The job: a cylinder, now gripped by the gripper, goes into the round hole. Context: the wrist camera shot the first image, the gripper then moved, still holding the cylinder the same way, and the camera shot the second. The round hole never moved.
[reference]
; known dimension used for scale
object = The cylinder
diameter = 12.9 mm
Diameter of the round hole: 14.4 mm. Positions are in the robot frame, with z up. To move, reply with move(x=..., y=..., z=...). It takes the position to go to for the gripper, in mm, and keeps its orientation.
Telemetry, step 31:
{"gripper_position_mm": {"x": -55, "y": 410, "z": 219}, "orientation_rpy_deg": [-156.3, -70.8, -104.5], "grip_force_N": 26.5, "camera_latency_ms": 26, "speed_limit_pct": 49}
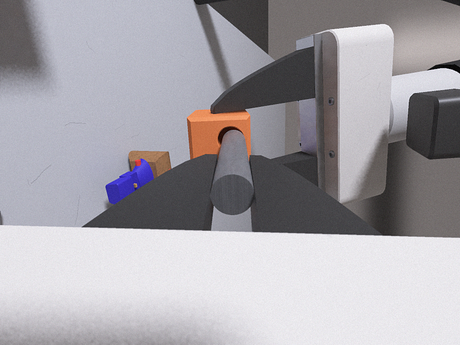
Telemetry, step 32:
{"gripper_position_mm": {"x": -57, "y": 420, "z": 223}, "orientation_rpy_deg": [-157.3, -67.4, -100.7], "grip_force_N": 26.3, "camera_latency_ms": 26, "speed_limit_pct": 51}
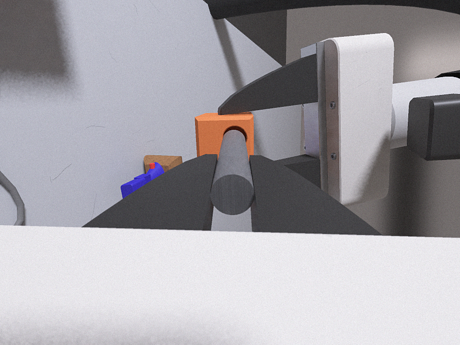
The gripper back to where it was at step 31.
move(x=-55, y=410, z=219)
